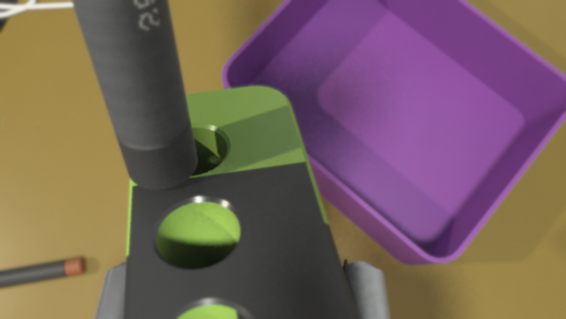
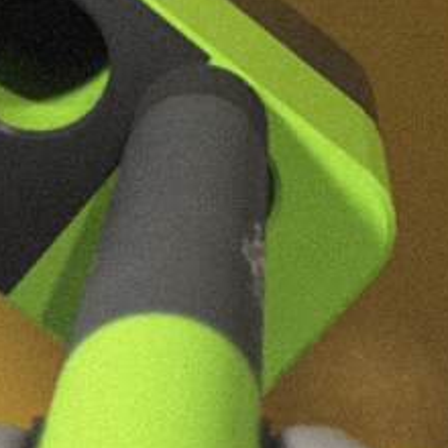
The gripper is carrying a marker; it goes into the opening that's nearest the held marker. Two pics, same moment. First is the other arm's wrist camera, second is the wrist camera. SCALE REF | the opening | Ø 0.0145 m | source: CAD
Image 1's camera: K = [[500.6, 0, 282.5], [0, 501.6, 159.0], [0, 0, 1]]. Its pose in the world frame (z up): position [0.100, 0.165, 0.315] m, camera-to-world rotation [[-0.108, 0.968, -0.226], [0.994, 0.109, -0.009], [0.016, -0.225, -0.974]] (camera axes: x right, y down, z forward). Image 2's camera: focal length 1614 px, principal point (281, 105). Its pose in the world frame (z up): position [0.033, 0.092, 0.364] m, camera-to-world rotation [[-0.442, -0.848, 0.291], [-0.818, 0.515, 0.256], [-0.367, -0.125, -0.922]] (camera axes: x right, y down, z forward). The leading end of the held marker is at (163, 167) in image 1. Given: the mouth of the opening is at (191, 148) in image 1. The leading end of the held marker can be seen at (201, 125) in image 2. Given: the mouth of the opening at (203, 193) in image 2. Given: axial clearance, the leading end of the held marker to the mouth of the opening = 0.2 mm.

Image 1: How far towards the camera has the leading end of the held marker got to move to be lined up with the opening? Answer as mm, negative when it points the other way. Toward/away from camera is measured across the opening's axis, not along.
-4.1
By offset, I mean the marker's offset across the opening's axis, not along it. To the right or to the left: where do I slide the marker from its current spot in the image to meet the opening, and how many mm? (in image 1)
To the right, 6.1 mm
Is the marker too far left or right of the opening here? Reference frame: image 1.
left
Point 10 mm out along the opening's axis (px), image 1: (184, 109)
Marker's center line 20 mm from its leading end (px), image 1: (142, 83)
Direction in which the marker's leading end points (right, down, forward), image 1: [0.01, 0.72, 0.70]
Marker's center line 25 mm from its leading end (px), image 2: (187, 218)
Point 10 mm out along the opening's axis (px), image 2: (198, 231)
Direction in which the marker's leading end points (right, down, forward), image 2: [0.00, -0.30, 0.95]
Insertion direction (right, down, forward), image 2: [0.00, -0.30, 0.95]
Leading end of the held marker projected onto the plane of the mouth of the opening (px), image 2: (201, 124)
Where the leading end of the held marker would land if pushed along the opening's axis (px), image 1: (164, 168)
